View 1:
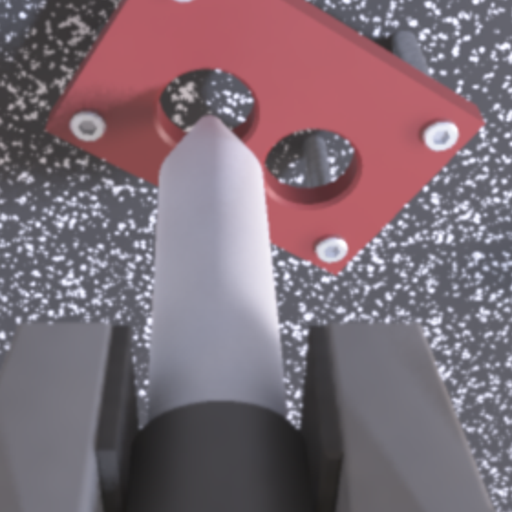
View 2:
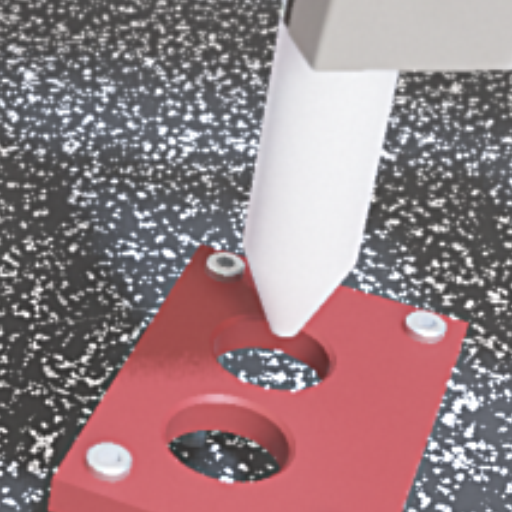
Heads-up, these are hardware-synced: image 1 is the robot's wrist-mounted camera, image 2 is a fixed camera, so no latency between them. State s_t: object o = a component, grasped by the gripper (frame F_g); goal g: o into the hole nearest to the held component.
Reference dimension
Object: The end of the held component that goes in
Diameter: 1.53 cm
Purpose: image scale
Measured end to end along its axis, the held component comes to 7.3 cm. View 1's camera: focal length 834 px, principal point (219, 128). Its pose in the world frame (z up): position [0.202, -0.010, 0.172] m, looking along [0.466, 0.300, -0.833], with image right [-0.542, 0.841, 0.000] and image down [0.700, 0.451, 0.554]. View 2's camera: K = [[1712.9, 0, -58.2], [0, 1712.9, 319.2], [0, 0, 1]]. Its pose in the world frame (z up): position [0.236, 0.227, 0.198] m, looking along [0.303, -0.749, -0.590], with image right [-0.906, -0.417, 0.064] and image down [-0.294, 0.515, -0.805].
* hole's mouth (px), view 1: (206, 114)
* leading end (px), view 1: (209, 125)
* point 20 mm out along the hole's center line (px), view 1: (204, 187)
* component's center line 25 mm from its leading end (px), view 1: (212, 230)
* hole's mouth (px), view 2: (272, 350)
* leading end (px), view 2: (284, 328)
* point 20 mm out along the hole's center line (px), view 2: (299, 232)
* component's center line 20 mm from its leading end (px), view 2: (307, 209)
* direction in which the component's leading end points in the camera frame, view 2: [-0.03, 0.79, 0.61]
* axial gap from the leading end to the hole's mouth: 4.4 mm
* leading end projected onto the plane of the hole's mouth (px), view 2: (278, 353)
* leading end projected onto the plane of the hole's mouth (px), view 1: (209, 110)
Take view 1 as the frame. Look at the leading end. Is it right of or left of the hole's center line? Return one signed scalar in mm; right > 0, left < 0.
0.6
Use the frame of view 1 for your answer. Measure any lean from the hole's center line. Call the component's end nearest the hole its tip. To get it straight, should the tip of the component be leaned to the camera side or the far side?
Lean it 2° to the far side.
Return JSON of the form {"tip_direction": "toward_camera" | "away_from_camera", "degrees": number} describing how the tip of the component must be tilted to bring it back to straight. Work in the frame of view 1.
{"tip_direction": "away_from_camera", "degrees": 2}
